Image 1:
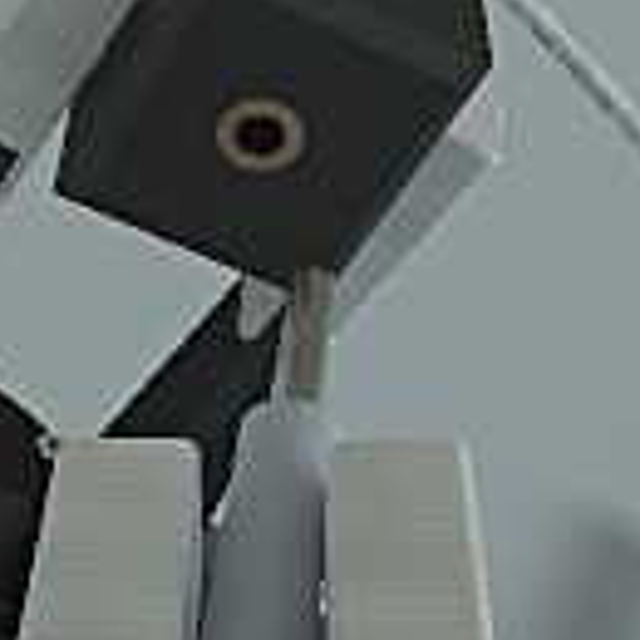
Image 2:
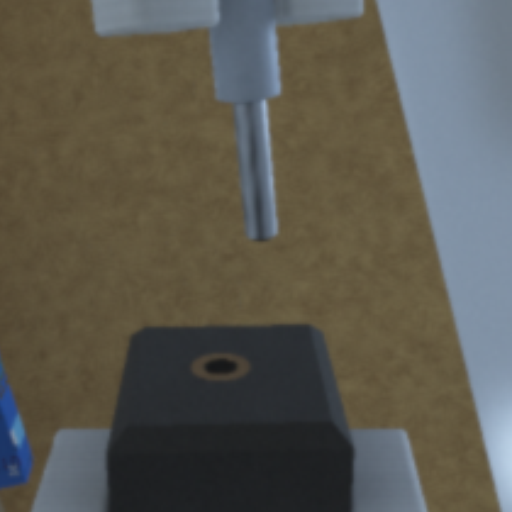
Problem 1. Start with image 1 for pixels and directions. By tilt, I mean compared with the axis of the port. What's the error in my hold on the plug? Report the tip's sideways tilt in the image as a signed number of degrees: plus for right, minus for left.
6°
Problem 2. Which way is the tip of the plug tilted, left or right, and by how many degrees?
Right, 6 degrees
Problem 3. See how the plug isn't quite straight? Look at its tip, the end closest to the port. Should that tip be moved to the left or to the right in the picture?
Left
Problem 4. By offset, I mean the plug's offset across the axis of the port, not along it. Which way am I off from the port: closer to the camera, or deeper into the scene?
Deeper into the scene.
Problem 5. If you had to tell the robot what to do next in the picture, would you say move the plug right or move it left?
I'd say move it left.
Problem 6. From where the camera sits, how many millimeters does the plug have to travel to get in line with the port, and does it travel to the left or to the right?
5.0 mm, to the left
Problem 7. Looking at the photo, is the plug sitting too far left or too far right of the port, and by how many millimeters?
Too far right, 5.0 mm
